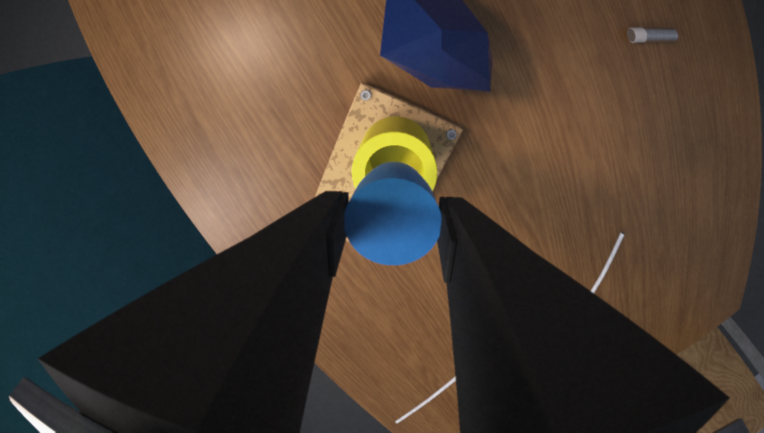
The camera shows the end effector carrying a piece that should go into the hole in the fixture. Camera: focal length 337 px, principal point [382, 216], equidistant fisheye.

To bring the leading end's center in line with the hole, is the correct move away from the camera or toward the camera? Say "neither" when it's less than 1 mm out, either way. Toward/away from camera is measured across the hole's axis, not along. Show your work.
Leading end at [394, 191], hole at [394, 174]
Gap along the axis ≈ 33.7 mm
Pushed straight in, it lands at [395, 164]
Its miss has a component of 10.0 px toward the camera
Scale that way ≈ 2.0 px/mm
Offset = 10.0 / 2.0 = 5.0 mm
=> away
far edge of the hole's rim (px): [393, 201]
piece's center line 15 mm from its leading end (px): [393, 207]
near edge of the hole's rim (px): [396, 145]
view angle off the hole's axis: 19 degrees
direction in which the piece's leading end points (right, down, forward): [0.05, -0.44, 0.89]
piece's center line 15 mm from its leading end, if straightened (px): [393, 207]
